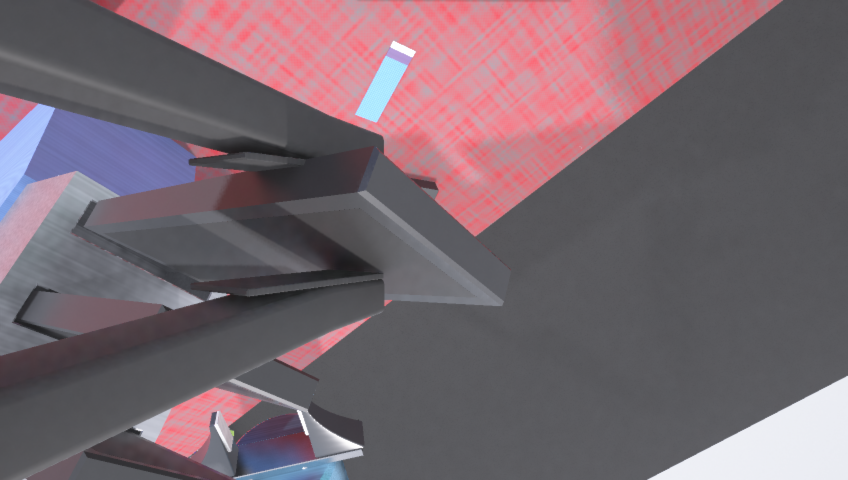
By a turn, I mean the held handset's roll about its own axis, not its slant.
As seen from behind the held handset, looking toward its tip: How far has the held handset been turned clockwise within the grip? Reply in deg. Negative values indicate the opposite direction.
29
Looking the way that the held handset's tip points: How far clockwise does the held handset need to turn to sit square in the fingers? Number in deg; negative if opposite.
-29
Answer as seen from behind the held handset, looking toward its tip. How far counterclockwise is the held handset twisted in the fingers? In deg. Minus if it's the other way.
-29
